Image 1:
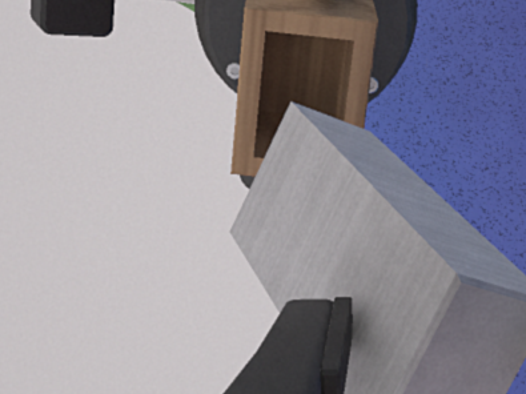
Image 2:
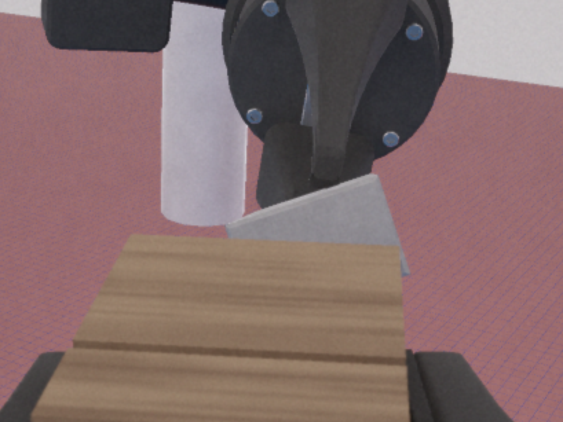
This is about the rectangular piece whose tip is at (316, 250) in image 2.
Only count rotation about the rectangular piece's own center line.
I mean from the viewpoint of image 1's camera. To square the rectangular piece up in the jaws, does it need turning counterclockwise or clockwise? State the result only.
counterclockwise

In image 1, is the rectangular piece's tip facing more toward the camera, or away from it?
away

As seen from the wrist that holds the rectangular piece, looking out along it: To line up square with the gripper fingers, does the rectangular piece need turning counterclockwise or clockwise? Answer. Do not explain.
counterclockwise

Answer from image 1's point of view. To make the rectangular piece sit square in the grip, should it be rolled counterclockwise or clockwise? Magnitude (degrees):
30 degrees counterclockwise
